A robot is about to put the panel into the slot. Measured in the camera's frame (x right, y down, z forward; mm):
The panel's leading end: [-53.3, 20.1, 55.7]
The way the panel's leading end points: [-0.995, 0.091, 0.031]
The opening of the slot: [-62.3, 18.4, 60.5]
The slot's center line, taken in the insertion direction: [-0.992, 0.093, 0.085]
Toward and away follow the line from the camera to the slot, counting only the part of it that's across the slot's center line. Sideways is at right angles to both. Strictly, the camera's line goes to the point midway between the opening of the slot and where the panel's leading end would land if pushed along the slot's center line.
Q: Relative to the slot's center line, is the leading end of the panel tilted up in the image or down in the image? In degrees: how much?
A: 0.6° down
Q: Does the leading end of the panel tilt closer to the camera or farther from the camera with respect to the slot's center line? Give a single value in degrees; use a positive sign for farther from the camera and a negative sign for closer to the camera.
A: -3.0
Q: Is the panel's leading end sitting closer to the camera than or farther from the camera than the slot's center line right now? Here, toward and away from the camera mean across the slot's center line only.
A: closer
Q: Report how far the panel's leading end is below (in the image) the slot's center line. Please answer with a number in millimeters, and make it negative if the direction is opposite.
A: +3
